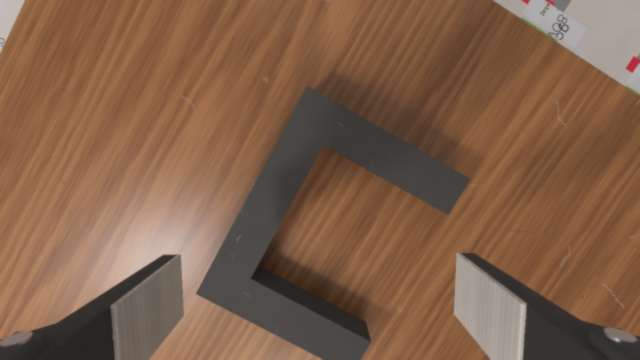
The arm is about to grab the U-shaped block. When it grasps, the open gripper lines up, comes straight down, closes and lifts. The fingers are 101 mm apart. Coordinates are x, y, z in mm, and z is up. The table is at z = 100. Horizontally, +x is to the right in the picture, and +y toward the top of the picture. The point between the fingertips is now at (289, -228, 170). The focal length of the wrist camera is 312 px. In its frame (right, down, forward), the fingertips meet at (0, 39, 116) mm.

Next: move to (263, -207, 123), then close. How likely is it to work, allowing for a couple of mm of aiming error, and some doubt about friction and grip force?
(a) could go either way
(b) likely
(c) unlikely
c

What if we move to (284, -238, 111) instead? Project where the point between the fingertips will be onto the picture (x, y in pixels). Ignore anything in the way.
(310, 255)

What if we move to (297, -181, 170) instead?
(340, 158)

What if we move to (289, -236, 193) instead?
(319, 342)

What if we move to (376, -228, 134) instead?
(497, 251)

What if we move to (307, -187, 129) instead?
(354, 167)

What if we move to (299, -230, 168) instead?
(344, 287)

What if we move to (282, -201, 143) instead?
(303, 200)

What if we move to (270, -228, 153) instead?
(274, 266)
